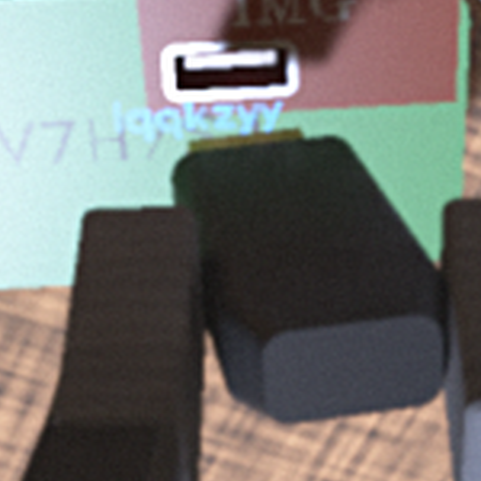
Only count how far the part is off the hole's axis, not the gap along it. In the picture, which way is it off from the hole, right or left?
right

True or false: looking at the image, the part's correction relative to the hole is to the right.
False

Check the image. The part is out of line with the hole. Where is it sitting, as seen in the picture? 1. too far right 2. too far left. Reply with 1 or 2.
1

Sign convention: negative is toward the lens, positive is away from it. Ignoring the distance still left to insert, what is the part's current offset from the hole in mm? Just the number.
4.2

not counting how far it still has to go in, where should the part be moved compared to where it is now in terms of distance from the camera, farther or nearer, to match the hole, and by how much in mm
nearer, 4.2 mm

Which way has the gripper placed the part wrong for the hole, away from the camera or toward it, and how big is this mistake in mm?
Away from the camera, 4.2 mm.

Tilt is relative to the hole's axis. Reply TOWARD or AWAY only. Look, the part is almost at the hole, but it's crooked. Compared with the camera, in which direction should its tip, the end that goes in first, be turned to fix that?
TOWARD

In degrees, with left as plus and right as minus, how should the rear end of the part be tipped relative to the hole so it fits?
+8°

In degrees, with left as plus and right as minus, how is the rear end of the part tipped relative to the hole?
-8°
